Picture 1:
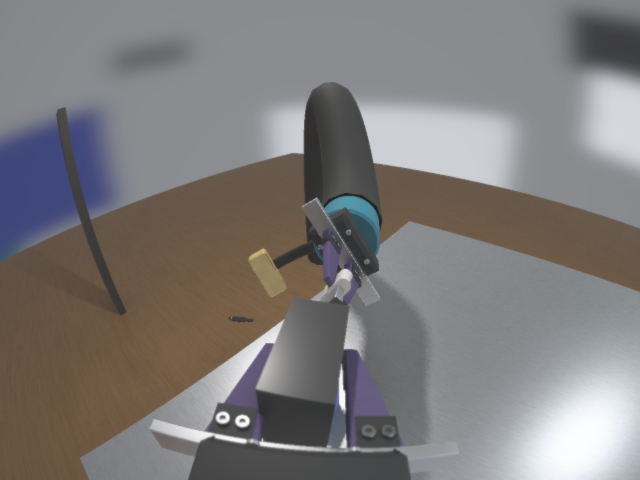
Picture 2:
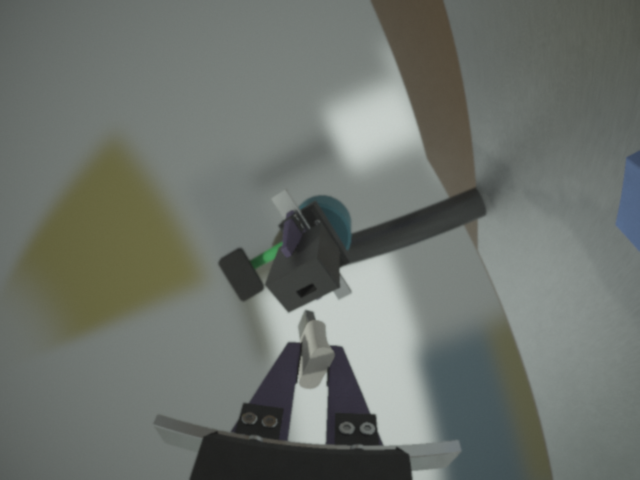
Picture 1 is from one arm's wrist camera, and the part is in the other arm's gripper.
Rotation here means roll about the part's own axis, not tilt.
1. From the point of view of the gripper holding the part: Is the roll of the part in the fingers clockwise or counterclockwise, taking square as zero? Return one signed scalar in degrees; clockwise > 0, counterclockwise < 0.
17
